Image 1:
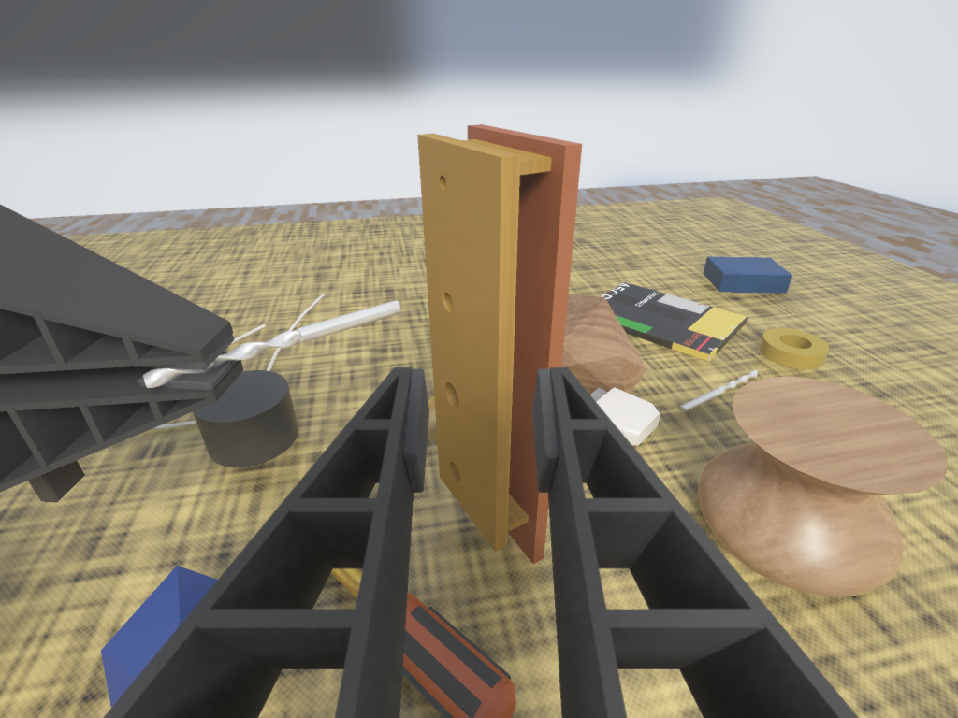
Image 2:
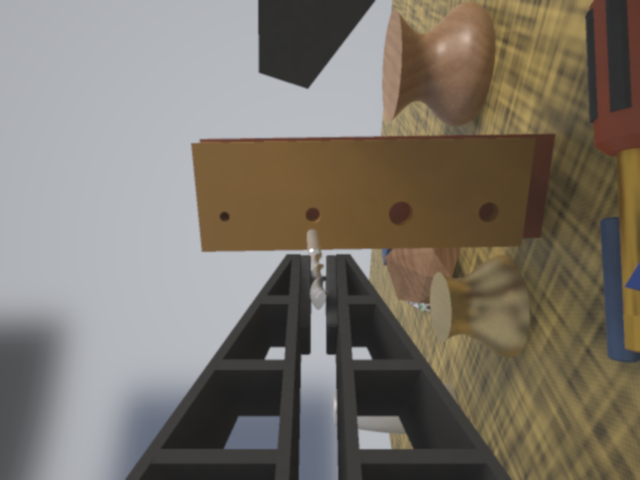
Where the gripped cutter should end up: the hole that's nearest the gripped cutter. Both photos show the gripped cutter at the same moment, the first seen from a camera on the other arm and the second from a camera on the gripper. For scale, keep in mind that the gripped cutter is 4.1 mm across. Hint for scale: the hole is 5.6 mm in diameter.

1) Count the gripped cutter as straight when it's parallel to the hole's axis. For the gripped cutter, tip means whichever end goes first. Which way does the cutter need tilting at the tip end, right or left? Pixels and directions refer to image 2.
Right
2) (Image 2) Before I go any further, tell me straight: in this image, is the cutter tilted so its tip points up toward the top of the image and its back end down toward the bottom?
No
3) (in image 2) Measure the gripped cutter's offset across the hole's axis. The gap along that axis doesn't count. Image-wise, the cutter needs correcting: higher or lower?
Higher
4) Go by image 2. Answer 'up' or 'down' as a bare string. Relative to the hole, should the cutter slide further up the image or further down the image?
up
